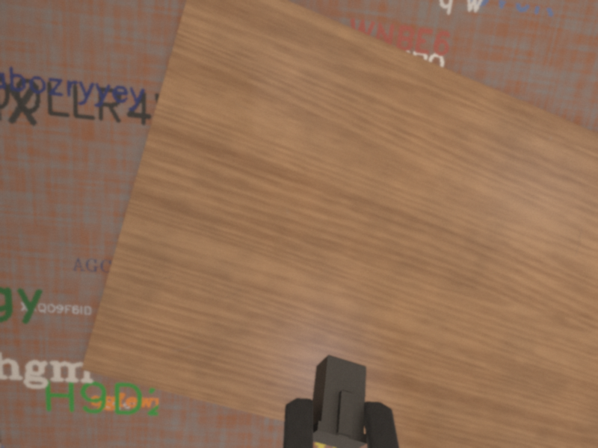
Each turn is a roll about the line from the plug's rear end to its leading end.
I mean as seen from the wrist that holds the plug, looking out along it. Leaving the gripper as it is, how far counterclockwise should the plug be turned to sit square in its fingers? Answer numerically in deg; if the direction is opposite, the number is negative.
+18.6
